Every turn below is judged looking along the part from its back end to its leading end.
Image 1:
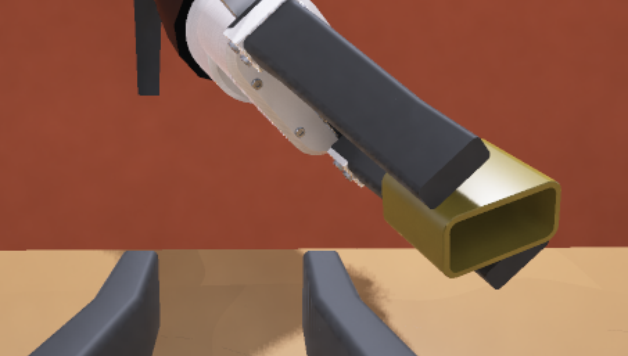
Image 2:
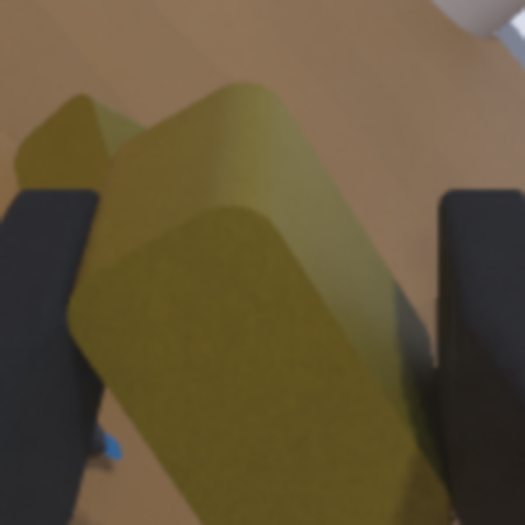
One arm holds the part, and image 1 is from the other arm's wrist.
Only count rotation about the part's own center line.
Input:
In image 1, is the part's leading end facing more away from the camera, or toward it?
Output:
Toward
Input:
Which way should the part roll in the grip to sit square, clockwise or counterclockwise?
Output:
Clockwise
